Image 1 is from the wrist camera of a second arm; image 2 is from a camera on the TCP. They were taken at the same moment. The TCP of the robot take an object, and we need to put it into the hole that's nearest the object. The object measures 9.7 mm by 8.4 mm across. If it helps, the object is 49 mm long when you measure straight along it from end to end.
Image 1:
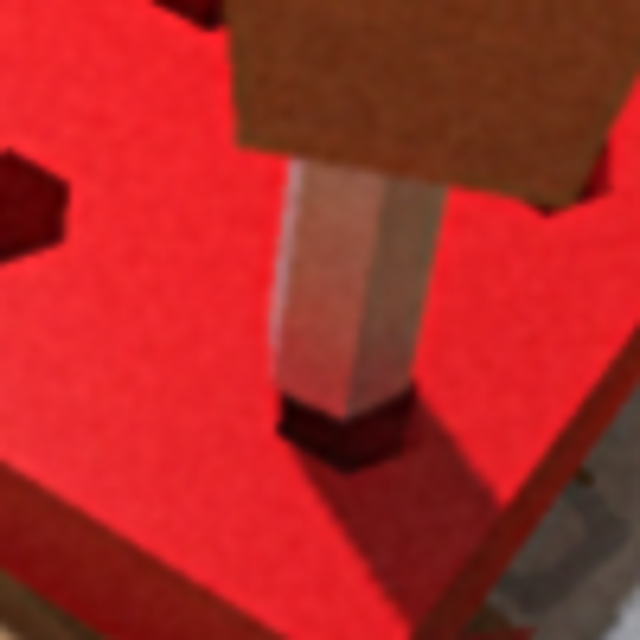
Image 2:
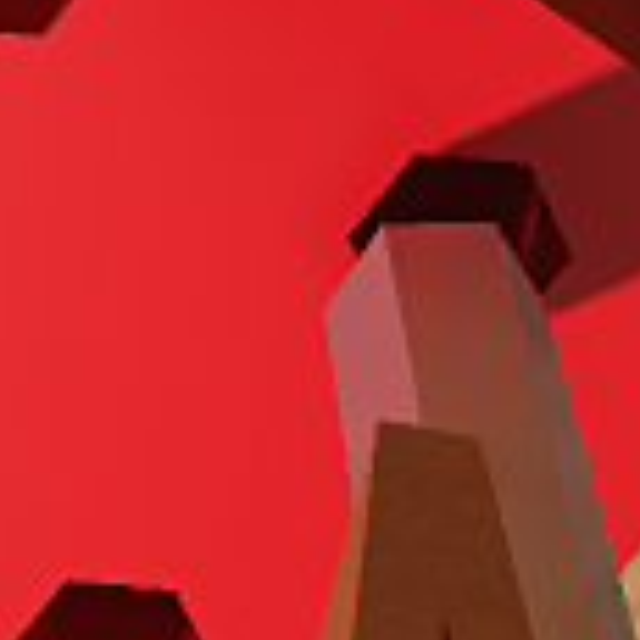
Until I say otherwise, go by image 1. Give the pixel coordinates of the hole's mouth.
[347, 409]
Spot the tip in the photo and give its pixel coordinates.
[337, 358]
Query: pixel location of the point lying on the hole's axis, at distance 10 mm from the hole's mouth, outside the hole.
[366, 315]
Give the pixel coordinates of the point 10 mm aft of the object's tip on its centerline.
[353, 266]
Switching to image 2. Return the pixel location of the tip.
[434, 303]
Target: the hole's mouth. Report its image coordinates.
[460, 247]
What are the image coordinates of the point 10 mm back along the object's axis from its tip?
[460, 424]
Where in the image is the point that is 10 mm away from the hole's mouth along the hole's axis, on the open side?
[480, 358]
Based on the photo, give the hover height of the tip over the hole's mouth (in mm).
3.5
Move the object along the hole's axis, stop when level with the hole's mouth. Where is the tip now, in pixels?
[428, 266]
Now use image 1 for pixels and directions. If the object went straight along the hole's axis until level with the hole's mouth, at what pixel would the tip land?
[331, 390]
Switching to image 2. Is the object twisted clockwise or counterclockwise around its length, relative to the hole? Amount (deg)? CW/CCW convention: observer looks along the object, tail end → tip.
5 degrees counterclockwise
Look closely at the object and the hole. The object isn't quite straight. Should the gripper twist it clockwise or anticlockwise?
clockwise
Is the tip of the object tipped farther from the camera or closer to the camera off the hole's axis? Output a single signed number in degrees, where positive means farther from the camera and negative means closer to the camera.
-2
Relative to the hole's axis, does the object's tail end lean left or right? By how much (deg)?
1 degree right
